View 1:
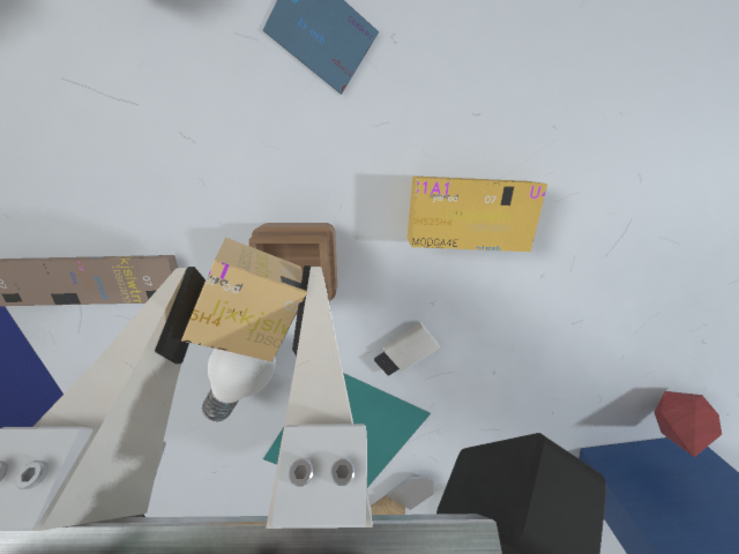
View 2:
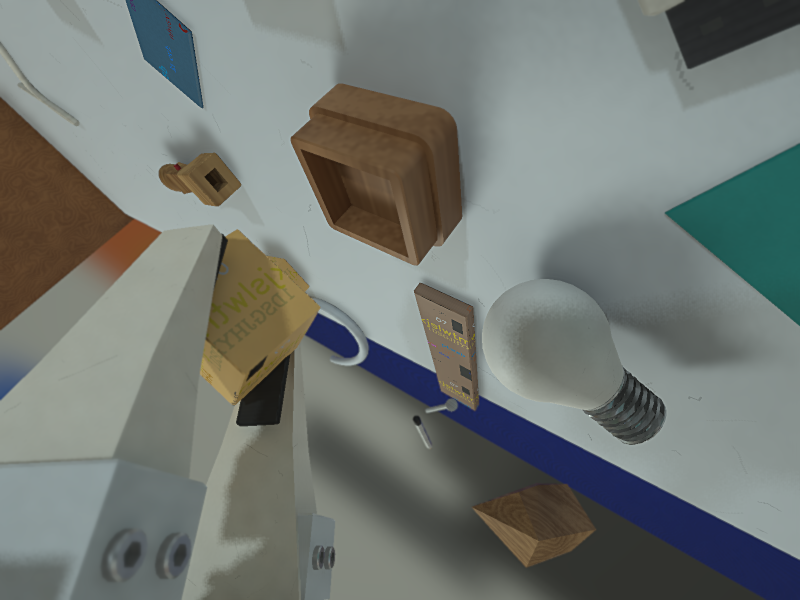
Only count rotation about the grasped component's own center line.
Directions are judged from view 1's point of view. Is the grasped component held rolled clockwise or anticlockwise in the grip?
clockwise

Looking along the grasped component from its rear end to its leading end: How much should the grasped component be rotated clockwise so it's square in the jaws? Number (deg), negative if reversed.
-30

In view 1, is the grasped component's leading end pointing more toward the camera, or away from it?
away

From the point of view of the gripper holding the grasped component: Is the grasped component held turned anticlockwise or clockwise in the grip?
clockwise
